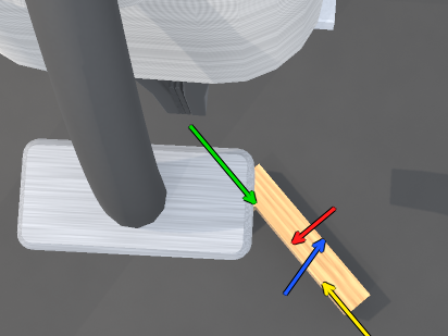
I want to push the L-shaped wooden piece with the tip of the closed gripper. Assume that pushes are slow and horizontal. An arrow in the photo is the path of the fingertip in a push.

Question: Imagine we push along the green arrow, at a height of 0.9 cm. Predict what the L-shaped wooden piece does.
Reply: It slides along with almost no turn.
